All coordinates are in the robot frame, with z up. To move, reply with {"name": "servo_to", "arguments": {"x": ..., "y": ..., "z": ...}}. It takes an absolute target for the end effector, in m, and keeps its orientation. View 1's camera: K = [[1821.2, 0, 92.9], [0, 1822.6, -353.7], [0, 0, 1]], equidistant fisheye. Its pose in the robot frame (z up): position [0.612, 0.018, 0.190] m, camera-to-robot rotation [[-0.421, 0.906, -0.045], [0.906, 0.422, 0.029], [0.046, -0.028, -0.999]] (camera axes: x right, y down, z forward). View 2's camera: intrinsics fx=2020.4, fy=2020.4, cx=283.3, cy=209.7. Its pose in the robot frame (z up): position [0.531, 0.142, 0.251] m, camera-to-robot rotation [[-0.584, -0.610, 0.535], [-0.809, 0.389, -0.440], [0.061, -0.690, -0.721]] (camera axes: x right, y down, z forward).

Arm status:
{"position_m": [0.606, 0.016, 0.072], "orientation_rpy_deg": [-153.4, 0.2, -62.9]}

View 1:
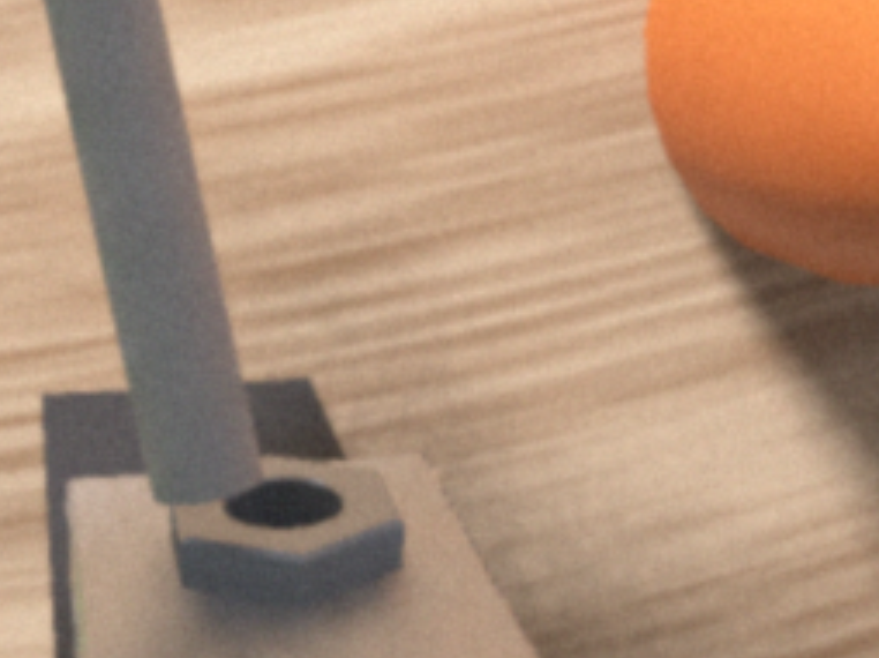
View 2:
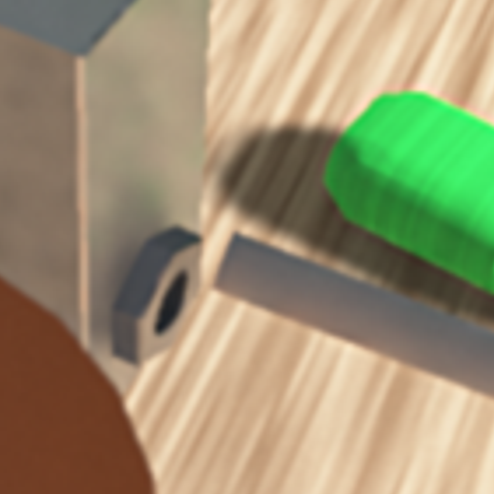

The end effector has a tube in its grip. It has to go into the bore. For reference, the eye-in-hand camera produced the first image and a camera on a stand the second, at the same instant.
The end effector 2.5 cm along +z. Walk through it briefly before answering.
Now at [0.606, 0.016, 0.072]
Move by [0.000, 0.000, 0.025]
x: 0.606 + 0.000 = 0.606
y: 0.016 + 0.000 = 0.016
z: 0.072 + 0.025 = 0.097
=> {"name": "servo_to", "arguments": {"x": 0.606, "y": 0.016, "z": 0.097}}
